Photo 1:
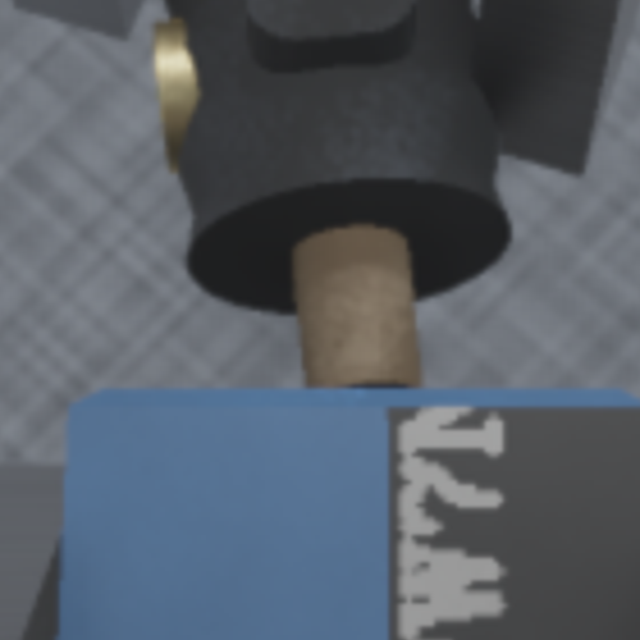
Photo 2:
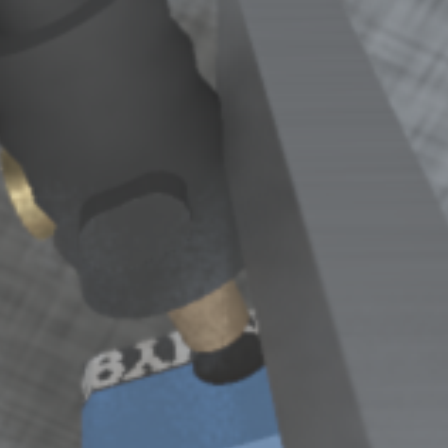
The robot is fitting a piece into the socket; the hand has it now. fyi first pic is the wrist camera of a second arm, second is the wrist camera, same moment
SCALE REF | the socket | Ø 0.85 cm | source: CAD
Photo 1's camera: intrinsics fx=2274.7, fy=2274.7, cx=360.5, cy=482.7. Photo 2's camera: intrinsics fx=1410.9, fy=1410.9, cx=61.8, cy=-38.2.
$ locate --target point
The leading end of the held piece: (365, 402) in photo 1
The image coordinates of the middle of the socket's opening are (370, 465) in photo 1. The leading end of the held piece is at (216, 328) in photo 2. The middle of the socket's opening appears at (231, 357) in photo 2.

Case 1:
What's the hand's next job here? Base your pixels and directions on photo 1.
Swing the piece's rear end 6° right, pivoting on its tip. Then slide it straight in.
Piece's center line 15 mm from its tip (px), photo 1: (342, 185)
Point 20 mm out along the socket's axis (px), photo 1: (370, 173)
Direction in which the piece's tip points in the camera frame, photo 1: [0.10, 0.95, -0.31]
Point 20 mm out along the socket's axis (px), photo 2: (170, 195)
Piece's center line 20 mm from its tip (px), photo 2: (135, 170)
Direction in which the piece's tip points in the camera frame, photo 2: [0.43, 0.85, 0.30]
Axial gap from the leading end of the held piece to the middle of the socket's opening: 4 mm
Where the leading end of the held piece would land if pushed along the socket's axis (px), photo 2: (228, 359)
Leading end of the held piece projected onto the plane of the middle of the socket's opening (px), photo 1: (366, 463)
